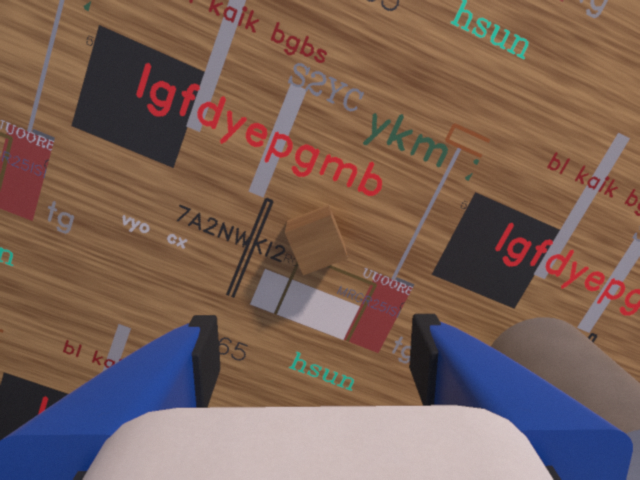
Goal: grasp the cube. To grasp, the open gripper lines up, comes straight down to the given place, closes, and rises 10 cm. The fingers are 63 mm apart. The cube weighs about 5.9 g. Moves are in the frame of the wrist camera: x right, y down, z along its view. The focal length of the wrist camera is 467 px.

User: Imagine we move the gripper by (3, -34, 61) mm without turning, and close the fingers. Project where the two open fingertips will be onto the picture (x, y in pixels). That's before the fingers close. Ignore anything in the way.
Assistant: (254, 238) and (390, 238)

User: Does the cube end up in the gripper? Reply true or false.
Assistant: true

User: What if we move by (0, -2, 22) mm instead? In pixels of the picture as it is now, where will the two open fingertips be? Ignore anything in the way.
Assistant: (232, 324) and (399, 323)

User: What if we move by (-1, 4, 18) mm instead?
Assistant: (227, 342) and (398, 341)
